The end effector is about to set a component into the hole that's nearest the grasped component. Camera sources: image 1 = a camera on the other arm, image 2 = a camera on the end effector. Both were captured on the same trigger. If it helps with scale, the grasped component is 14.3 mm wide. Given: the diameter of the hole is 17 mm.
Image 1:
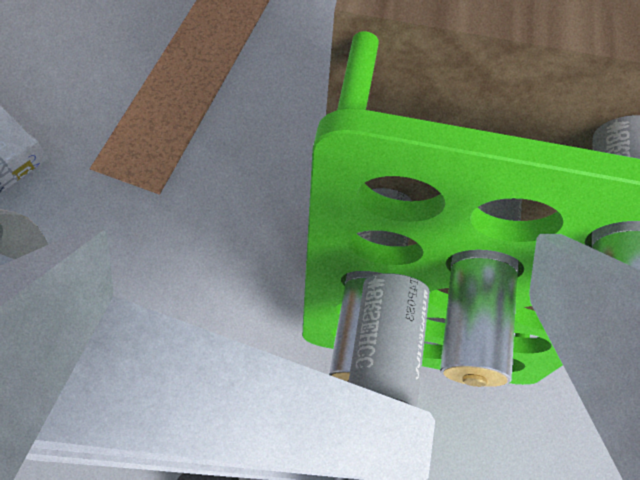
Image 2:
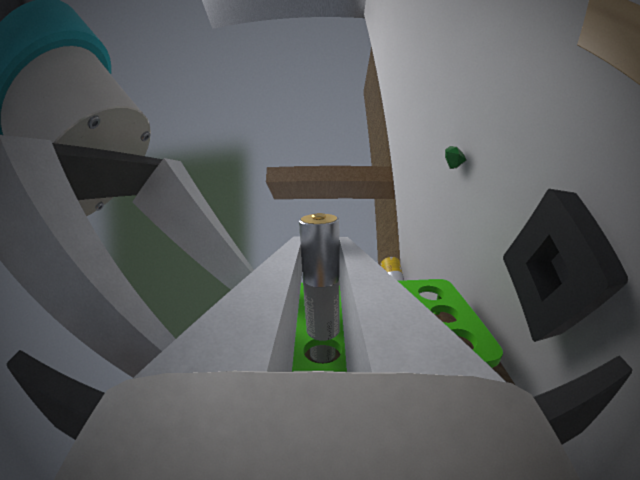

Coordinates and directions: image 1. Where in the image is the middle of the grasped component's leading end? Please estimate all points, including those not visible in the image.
[396, 286]
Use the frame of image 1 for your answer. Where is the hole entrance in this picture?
[385, 248]
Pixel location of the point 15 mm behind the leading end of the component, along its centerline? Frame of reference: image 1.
[387, 352]
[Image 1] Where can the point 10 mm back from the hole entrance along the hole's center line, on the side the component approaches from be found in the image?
[378, 289]
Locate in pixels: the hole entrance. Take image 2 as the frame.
[322, 350]
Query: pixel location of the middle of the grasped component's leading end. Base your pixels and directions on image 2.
[323, 330]
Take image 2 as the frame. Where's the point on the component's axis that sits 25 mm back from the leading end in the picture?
[321, 280]
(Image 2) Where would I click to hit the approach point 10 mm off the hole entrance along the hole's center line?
[322, 333]
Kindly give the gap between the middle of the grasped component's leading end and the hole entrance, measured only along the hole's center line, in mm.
8.4
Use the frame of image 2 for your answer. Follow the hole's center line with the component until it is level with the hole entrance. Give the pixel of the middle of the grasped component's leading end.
[323, 344]
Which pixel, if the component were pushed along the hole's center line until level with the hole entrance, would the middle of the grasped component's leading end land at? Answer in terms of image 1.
[401, 252]
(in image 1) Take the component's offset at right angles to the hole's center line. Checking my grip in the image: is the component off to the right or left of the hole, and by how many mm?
Right, 3.7 mm
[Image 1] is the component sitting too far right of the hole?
yes
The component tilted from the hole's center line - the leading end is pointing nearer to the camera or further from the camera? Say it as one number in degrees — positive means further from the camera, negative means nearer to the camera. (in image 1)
1
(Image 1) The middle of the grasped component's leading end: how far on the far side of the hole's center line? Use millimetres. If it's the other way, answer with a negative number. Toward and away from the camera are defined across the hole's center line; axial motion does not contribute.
0.6
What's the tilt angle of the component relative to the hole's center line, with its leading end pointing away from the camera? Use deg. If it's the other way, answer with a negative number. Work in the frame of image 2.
-1
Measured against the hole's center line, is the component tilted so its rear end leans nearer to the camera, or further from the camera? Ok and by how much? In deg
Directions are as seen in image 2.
1° further
